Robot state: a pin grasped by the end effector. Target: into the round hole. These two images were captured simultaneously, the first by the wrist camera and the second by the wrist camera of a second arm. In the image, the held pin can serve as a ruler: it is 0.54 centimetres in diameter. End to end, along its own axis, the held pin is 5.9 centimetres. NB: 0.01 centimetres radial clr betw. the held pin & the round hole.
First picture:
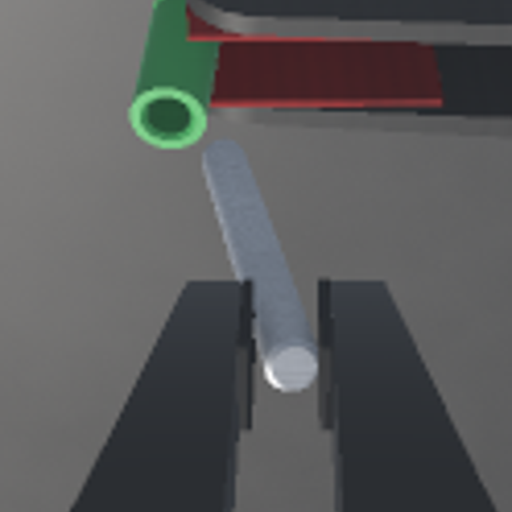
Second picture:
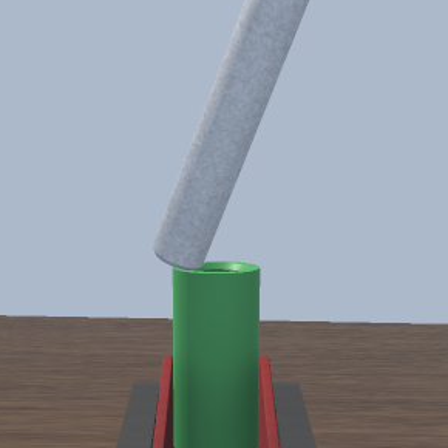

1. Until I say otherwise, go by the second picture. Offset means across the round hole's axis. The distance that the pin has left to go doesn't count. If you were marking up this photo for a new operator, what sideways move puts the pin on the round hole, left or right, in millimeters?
Right, 4.1 mm
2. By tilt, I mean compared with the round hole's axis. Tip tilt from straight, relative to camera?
13° away from the camera.
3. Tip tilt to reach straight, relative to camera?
13° toward the camera.
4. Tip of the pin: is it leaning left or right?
Left.
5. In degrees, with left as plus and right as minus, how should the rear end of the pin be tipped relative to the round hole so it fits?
+21°
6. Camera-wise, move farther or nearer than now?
Farther
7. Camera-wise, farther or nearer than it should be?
Nearer
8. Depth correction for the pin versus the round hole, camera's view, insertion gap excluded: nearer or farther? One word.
farther
